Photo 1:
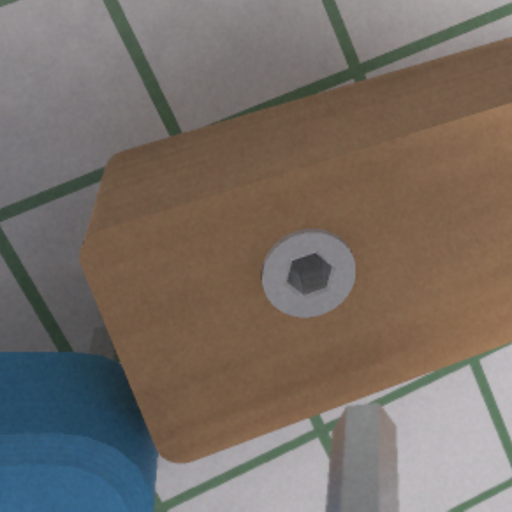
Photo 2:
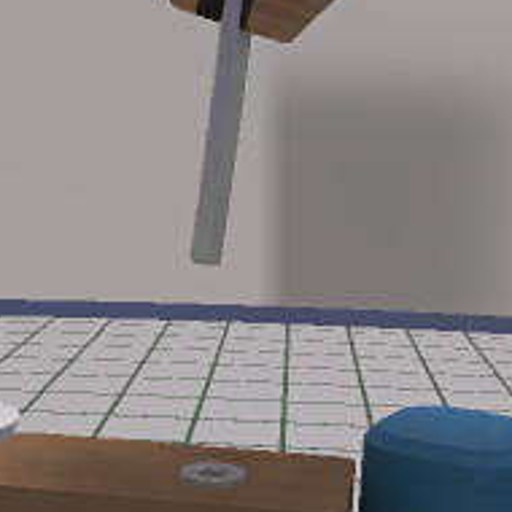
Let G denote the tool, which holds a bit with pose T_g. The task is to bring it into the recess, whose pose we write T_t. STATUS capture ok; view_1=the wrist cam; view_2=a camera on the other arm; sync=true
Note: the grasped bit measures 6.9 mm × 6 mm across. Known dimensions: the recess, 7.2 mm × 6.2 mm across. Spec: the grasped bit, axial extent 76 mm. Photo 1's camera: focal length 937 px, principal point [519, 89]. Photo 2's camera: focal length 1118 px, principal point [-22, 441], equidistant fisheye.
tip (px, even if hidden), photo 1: [364, 427]
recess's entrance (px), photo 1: [309, 275]
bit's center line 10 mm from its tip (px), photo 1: [362, 484]
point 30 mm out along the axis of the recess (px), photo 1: [334, 380]
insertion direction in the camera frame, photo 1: [-0.31, -0.25, 0.92]
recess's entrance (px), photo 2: [212, 471]
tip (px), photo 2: [204, 262]
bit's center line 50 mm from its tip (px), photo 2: [237, 17]
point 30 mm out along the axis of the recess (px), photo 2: [216, 333]
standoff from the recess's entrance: 45.1 mm
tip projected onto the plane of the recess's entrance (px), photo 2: [200, 474]
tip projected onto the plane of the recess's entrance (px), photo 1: [318, 255]

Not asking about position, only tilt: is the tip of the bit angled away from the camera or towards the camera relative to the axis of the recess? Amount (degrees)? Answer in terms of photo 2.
away, 6 degrees

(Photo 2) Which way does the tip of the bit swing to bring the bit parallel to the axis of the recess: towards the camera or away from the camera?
towards

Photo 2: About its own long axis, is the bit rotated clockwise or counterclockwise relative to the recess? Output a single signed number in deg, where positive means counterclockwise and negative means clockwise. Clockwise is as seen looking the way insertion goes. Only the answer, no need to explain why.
-12

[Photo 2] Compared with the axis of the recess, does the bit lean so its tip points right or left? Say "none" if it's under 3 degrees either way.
left

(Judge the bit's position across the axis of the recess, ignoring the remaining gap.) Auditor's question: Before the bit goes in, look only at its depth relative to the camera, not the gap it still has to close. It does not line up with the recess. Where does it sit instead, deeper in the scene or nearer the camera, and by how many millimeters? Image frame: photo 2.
Nearer the camera, 2.4 mm

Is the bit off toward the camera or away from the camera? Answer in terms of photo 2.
toward the camera
